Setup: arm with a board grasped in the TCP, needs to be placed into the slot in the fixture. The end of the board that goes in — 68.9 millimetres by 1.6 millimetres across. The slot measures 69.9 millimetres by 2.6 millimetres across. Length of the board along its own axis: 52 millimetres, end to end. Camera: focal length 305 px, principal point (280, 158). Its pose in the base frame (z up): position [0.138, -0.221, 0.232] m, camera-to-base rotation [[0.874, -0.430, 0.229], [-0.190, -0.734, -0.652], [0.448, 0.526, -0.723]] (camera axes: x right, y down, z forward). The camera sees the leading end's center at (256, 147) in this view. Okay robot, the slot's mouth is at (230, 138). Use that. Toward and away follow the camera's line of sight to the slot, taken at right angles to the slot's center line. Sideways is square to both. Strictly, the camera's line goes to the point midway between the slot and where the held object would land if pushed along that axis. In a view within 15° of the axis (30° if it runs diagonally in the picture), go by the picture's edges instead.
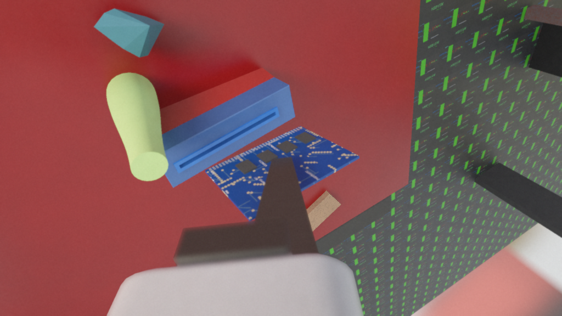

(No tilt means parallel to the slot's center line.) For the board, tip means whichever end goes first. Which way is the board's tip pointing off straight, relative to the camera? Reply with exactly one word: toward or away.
away

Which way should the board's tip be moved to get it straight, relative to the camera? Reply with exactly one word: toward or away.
toward

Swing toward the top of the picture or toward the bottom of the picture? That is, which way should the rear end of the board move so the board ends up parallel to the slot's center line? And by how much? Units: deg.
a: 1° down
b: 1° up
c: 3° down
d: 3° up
c

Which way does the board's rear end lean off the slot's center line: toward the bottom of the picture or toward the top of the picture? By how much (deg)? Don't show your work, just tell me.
up, 3°

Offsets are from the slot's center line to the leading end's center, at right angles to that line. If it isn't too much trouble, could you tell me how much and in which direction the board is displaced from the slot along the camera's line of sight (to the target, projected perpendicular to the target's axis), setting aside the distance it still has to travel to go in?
8.5 mm away from the camera

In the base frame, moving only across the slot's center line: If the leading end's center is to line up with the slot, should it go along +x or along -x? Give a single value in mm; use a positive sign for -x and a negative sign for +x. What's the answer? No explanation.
9.1

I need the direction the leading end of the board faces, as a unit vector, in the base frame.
[-0.16, -0.09, -0.98]

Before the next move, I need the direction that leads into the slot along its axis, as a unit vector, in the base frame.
[-0.14, 0.00, -0.99]

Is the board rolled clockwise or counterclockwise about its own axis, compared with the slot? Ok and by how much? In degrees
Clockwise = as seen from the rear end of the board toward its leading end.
clockwise, 7°
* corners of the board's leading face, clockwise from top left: (206, 169), (298, 126), (299, 128), (207, 171)
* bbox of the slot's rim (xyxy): [179, 111, 275, 168]
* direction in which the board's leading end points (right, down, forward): [-0.56, -0.39, 0.73]
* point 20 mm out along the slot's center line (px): (246, 152)
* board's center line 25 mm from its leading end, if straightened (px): (279, 166)
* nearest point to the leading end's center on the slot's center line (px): (241, 148)
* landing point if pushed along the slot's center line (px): (245, 138)
